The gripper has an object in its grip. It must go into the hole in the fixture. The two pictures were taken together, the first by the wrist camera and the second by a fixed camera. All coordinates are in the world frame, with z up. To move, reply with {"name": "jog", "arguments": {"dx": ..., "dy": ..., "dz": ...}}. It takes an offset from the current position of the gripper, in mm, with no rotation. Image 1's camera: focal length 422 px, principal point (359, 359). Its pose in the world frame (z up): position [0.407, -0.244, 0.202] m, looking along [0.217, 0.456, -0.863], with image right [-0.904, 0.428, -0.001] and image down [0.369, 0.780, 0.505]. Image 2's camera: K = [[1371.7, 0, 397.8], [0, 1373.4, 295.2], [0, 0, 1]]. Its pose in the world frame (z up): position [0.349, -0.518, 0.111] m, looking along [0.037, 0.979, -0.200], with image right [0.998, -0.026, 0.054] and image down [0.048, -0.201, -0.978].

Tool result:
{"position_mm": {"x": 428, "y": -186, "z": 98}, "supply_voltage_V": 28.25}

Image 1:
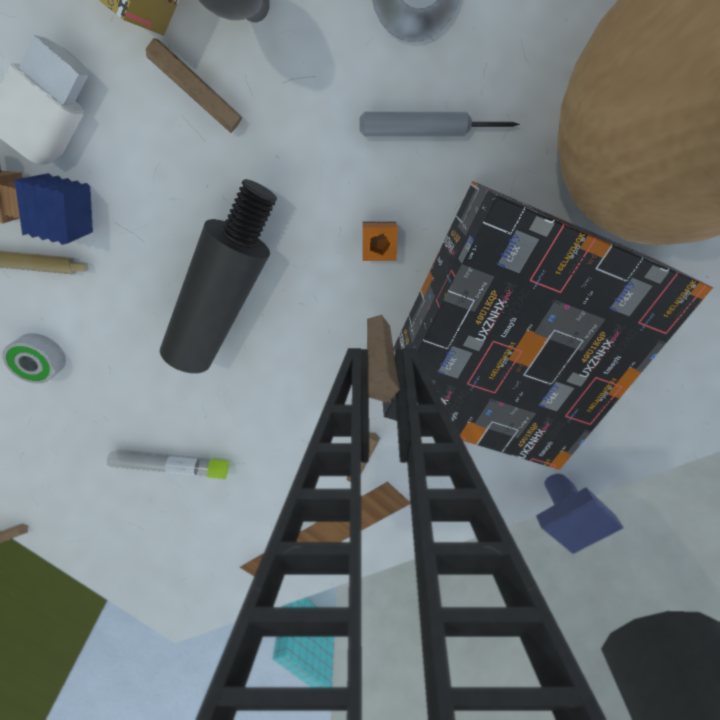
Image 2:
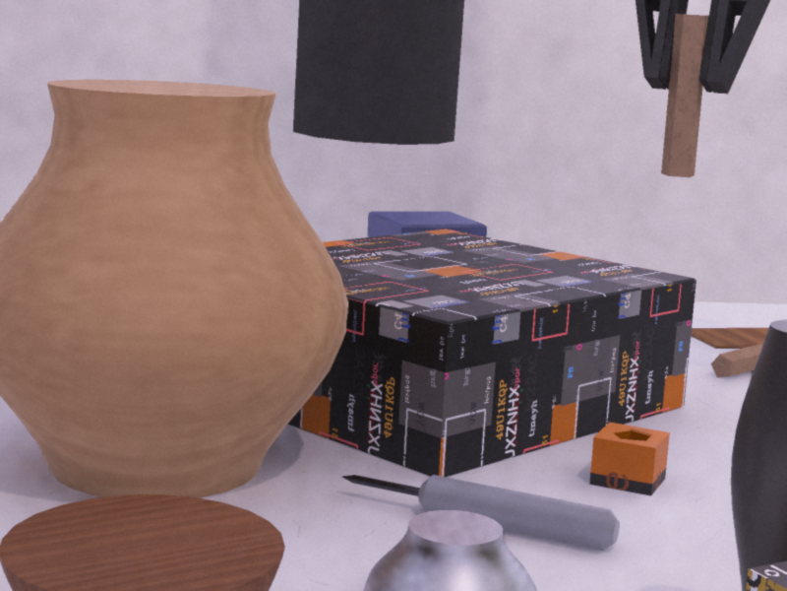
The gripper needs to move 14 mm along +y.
{"name": "jog", "arguments": {"dx": 0, "dy": 14, "dz": 0}}
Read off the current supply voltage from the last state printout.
28.25 V
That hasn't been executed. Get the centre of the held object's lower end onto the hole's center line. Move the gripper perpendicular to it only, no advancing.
{"name": "jog", "arguments": {"dx": -7, "dy": -7, "dz": 0}}
